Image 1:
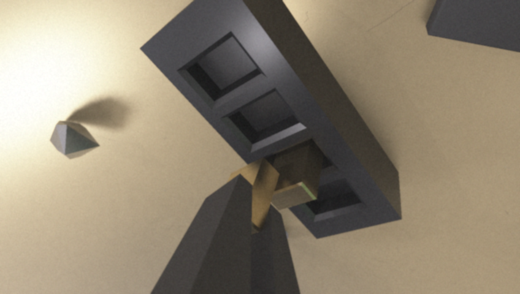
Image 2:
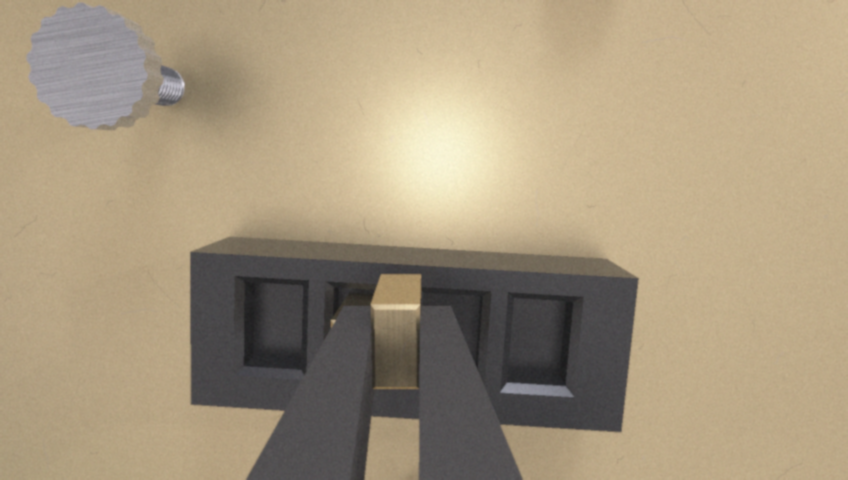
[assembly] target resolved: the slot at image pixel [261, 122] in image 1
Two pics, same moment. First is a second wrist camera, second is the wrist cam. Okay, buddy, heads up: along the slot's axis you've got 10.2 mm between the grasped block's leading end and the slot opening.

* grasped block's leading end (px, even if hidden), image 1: (255, 172)
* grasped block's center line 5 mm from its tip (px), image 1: (251, 181)
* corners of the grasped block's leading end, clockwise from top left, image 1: (234, 172), (263, 157), (277, 171), (247, 185)
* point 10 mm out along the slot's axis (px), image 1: (255, 139)
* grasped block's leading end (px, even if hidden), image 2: (401, 308)
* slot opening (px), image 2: (450, 339)
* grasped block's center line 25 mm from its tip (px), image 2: (396, 342)
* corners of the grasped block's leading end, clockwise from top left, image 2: (384, 276), (417, 276), (417, 339), (385, 339)
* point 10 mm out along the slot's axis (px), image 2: (451, 352)
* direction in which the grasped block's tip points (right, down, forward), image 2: [0.00, -0.16, 0.99]
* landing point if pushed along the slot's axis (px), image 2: (403, 298)
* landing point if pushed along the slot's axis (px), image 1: (261, 155)
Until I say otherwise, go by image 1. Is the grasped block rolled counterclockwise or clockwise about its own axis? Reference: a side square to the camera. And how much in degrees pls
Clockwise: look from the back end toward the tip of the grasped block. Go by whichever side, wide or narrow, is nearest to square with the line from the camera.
clockwise, 34°
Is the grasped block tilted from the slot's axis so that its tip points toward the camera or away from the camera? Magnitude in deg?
away, 1°
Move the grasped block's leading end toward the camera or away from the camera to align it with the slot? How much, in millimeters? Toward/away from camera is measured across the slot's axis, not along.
toward, 16 mm
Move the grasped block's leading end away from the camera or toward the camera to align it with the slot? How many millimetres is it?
toward, 16 mm
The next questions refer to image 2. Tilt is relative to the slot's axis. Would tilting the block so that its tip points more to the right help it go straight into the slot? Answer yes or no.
yes
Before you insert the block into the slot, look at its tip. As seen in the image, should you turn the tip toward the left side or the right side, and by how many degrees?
The right side, 2 degrees
